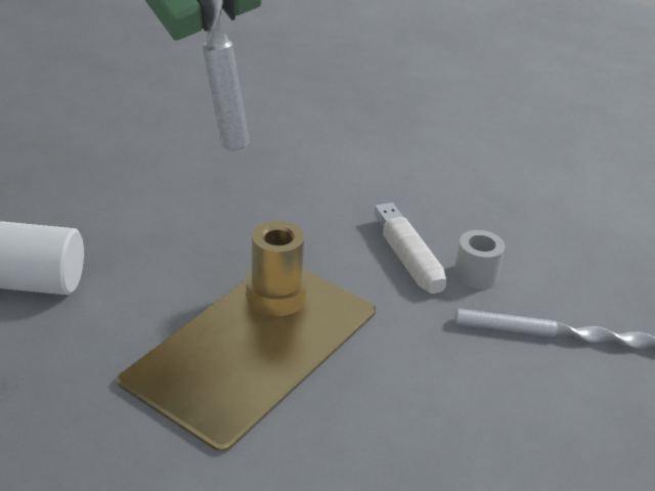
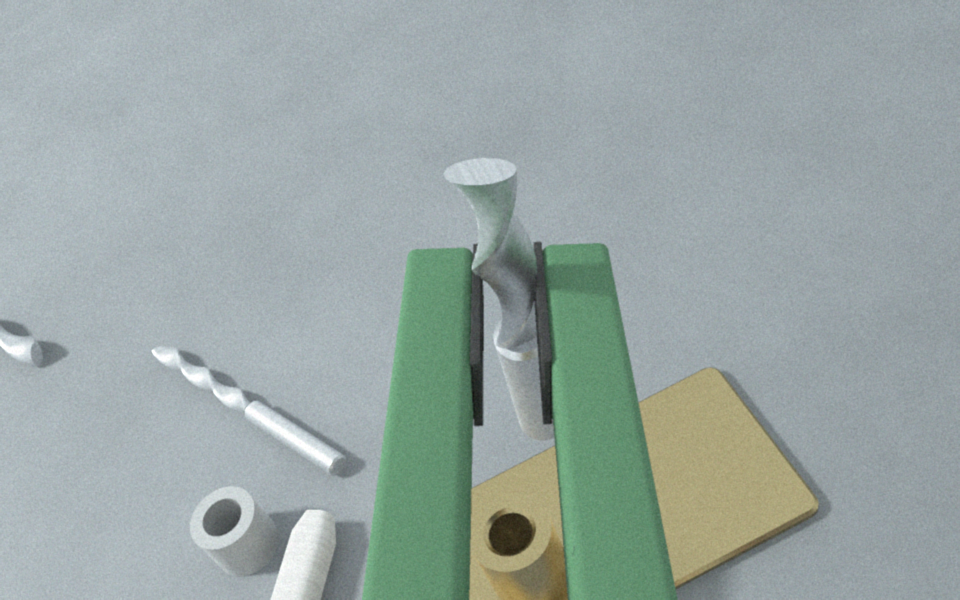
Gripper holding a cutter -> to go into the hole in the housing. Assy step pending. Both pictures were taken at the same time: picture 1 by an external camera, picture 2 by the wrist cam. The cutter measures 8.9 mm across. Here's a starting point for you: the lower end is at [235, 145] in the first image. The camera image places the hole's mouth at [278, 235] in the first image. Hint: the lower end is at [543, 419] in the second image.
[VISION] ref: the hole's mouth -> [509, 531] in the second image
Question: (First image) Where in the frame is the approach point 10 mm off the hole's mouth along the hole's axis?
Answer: [278, 212]
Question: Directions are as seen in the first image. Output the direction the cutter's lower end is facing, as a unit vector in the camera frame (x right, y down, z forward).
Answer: [0.11, 0.85, 0.52]
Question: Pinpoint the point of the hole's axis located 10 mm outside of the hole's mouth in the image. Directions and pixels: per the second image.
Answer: [498, 509]
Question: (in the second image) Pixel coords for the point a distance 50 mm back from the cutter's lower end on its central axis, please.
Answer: [507, 277]
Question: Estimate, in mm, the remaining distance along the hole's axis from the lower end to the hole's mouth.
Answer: 40.5 mm
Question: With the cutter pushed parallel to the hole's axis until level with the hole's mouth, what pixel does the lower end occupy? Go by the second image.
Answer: [584, 523]
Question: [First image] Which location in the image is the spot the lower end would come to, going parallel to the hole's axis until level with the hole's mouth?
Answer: [236, 248]
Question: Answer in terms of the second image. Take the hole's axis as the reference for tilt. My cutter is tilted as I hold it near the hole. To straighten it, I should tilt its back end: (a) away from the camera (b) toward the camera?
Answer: a
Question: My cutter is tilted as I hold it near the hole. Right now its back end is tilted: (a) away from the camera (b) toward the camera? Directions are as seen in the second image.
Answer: b
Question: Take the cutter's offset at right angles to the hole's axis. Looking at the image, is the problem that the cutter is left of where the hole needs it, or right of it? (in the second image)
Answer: It's right of it.
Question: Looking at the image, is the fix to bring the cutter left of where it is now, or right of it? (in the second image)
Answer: The fix is to bring it left.
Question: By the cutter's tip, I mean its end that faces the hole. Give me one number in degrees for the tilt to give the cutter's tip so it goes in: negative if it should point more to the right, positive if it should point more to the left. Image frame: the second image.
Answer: -2°
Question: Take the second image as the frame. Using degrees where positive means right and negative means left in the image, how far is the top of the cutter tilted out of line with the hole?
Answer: 2°
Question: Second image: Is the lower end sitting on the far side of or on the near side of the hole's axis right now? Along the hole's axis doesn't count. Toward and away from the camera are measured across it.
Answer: Near side
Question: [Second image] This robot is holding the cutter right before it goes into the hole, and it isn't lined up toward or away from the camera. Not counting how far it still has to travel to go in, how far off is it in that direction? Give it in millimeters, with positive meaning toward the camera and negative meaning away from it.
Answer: +5.7 mm
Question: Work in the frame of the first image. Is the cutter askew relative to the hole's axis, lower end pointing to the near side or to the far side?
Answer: Near side
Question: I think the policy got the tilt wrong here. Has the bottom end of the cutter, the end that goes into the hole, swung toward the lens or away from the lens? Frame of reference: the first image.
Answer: toward
